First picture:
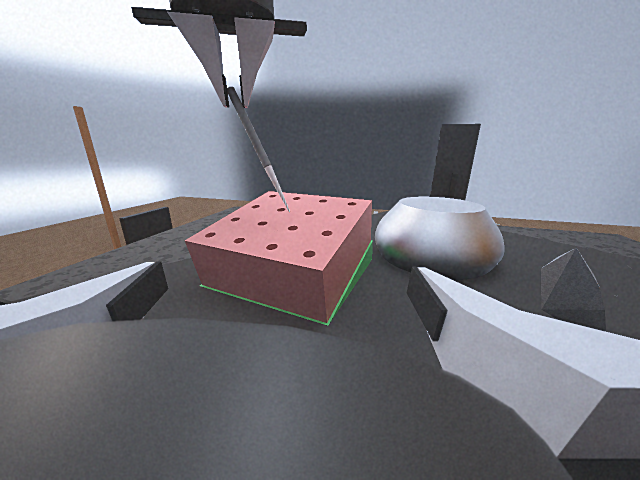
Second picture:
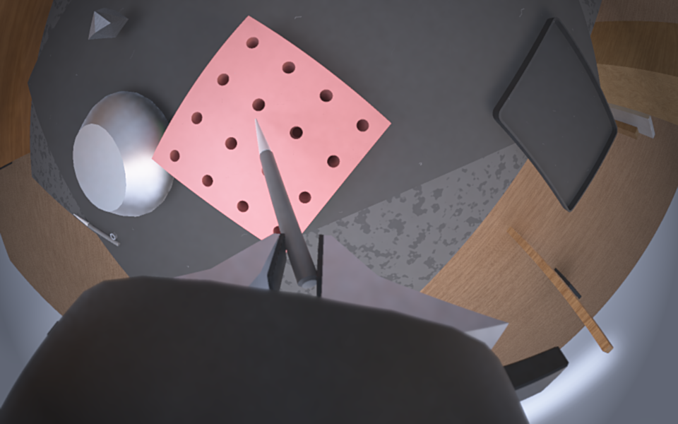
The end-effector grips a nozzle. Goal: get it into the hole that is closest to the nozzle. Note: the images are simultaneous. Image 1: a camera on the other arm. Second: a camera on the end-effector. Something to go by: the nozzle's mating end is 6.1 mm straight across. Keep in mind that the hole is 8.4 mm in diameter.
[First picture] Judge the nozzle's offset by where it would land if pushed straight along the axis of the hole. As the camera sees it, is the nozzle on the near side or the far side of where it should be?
the far side
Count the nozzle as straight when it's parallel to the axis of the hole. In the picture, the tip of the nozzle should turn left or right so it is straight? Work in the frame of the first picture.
left
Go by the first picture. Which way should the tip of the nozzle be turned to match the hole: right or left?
Left
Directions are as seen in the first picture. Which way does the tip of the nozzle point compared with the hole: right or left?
Right
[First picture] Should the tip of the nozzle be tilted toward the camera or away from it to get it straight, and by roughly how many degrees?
Away from the camera, 27°
